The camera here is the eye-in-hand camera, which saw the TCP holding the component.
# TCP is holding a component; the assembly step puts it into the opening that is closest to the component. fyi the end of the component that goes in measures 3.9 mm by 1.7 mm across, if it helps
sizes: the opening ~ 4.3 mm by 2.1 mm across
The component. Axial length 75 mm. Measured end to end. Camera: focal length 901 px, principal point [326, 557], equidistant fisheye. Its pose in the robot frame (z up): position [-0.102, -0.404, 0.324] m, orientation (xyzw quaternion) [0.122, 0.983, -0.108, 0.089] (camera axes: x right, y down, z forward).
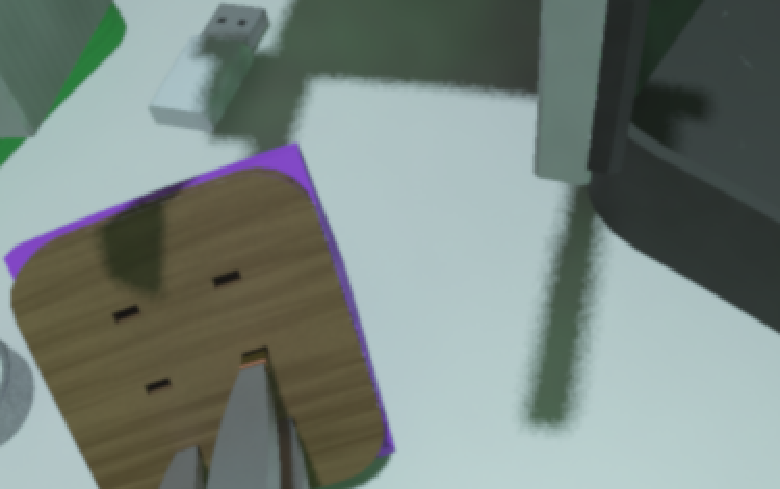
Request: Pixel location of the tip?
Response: [255, 358]
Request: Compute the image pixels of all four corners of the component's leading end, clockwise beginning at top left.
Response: [241, 357], [265, 349], [269, 359], [245, 366]
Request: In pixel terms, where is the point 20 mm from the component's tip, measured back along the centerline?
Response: [249, 426]
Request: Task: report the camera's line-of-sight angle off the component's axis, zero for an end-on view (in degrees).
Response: 27
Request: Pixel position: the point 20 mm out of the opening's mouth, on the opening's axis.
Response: [250, 413]
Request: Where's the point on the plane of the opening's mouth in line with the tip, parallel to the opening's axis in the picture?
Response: [255, 355]
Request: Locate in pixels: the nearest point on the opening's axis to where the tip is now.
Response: [255, 358]
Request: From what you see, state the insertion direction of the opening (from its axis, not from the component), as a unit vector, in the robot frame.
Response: [0.00, -0.75, -0.66]
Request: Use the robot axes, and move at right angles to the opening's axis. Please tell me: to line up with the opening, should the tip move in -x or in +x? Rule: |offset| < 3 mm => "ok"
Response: ok
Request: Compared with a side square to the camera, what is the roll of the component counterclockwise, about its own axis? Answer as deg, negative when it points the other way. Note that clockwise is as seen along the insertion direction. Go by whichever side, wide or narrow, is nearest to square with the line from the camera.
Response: +24
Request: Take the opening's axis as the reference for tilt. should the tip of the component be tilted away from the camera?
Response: yes
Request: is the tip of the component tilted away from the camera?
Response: no
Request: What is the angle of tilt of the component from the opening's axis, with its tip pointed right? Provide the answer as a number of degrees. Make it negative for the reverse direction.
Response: 0
